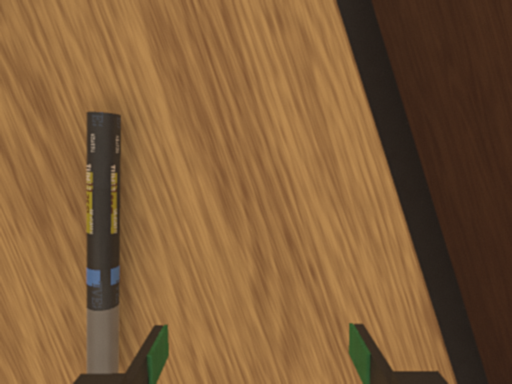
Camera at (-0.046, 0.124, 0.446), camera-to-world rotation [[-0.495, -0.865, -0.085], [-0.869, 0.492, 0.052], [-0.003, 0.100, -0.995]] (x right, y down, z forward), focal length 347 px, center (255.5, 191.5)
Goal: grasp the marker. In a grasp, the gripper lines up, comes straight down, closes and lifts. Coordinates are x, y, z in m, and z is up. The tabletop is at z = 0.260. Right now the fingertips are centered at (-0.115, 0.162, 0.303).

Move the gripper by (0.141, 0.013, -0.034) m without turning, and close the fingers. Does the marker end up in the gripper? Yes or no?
No
